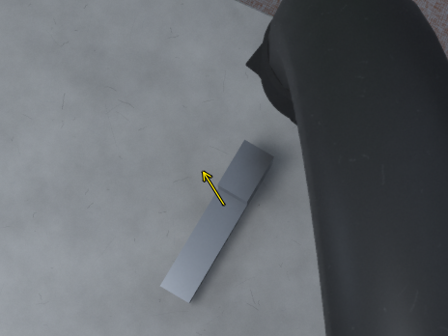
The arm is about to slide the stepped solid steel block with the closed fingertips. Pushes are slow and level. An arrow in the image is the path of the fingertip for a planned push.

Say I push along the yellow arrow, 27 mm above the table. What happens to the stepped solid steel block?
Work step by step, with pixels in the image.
The push goes from (223, 204) to (203, 172).
In the image, it goes mostly up.
The center of mass is at (225, 209).
The push's line passes through the center of mass.
Pushing up, through the center of mass, slides it with almost no turn.
Answer: It slides along with almost no turn.
